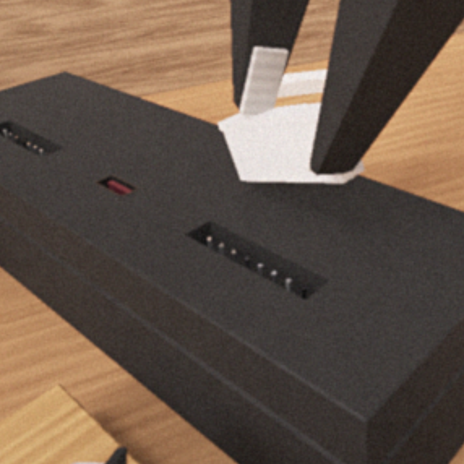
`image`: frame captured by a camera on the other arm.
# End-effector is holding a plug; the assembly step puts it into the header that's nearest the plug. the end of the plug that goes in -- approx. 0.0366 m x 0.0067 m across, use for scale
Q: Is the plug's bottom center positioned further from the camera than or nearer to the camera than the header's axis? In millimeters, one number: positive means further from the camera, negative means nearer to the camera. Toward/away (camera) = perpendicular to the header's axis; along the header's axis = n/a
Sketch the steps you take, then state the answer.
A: Bottom at [298, 176], header at [252, 256]
Gap along the axis ≈ 11.0 mm
Pushed straight in, it lands at [301, 217]
Its miss has a component of 33.9 px further from the camera
Scale that way ≈ 2.46 px/mm
Offset = 33.9 / 2.46 = 13.8 mm
So: 13.8
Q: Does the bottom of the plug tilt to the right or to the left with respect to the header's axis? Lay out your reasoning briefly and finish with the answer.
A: Bottom at [298, 176]
10 mm back along its center line: [284, 135]
If it were straight, that would be at [295, 136]
The difference has a component of 10.5 px to the left
At about 4.48 px/mm, that's 10.5 / 4.48 = 2.3 mm
Its top leans asin(2.3 / 10) = 13° that way, so its bottom points to the right
So: Right
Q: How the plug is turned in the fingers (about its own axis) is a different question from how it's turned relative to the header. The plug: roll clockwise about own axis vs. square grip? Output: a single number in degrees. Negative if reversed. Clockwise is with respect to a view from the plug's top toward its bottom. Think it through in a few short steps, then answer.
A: Across its bottom, its midline runs from [287, 182] to [308, 170]
Square in the fingers, that would run from [286, 182] to [310, 170]
So it's rolled about 14° anticlockwise
So: -14
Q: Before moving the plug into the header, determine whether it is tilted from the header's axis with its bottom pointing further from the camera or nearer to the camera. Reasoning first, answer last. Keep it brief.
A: If it were straight, the plug would be seen about 62° from end-on
It's seen about 75° from end-on
Its top leans 75 - 62 = 13° further from the camera, so its bottom points nearer to the camera
So: Nearer
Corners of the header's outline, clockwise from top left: [184, 234], [209, 220], [330, 280], [305, 300]
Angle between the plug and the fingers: 33 deg
